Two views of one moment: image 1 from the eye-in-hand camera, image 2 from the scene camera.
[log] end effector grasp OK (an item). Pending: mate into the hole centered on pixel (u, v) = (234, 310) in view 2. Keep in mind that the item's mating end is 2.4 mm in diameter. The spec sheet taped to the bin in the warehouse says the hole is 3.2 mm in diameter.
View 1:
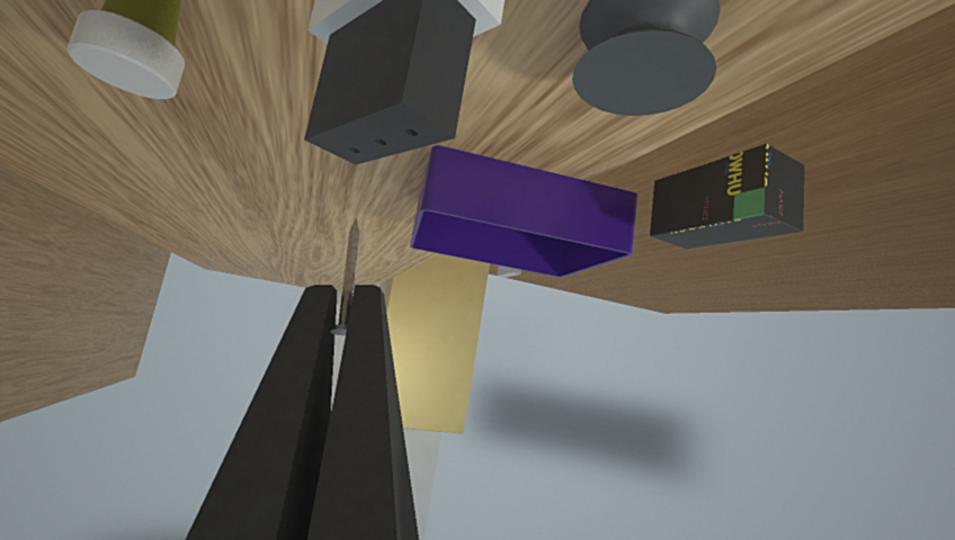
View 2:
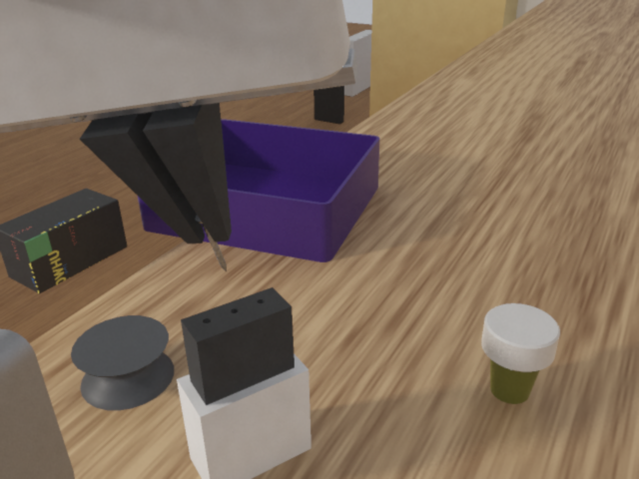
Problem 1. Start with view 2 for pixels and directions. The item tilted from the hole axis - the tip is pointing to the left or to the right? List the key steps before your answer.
Tip at (226, 271)
10 mm back along its center line: (218, 252)
If it were straight, that would be at (223, 248)
The difference has a component of 6.1 px to the left
At about 2.72 px/mm, that's 6.1 / 2.72 = 2.2 mm
Its rear end leans asin(2.2 / 10) = 13° that way, so its tip points to the right
Answer: Right
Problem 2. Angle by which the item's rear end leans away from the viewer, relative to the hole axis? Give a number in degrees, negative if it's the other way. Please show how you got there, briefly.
If it were straight, the item would be seen about 58° from end-on
It's seen about 49° from end-on
Its rear end leans 58 - 49 = 9° toward the viewer, so its tip points away from the viewer
Answer: -9
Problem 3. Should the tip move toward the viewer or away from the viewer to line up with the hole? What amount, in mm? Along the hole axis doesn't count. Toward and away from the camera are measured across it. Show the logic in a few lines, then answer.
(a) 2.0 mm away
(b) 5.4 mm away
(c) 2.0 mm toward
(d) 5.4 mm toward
View 2: tip at (226, 271), hole at (234, 310)
View 1: tip at (356, 218), hole at (380, 142)
Let g be the gap along the axis, d the offset away from view 2's camera, and s the offset to the right in view 2
s ≈ -1.5 mm
In view 2 it looks 15.3 mm out along the axis: 0.81 g + 0.59 d = 15.3
In view 1 it looks -1.9 mm across the axis (right is positive): 0.58 d - 0.81 s = -1.9
Solving: g = 22.8 mm, d = -5.4 mm
Answer: b
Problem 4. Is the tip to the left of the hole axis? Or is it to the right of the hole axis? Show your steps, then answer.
Tip at (226, 271), hole at (234, 310)
Gap along the axis ≈ 22.8 mm
Pushed straight in, it lands at (231, 319)
Its miss has a component of 3.7 px to the left
Scale that way ≈ 2.5 px/mm
Offset = 3.7 / 2.5 = 1.5 mm
Answer: Left
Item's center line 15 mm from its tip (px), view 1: (349, 276)
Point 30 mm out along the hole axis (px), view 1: (357, 253)
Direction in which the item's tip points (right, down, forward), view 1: [-0.01, -0.92, 0.40]
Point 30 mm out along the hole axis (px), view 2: (227, 247)
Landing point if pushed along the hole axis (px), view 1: (374, 131)
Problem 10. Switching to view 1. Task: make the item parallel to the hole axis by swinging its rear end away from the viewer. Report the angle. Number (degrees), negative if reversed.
+16
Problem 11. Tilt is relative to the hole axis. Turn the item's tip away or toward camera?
toward
